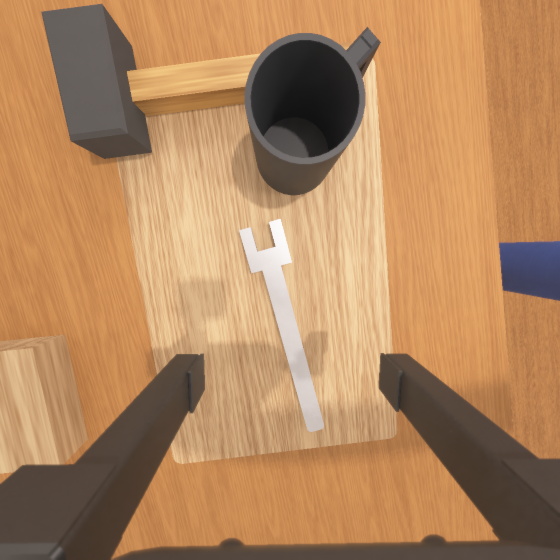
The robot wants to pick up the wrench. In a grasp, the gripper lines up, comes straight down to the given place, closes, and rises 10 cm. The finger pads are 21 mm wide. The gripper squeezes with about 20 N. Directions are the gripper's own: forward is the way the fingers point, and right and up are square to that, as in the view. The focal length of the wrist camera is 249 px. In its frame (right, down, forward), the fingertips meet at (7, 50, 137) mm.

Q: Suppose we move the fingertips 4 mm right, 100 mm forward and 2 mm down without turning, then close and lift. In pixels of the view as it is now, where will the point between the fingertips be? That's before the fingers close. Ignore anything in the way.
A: (288, 321)

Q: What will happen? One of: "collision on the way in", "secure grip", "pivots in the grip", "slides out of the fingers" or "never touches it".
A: secure grip
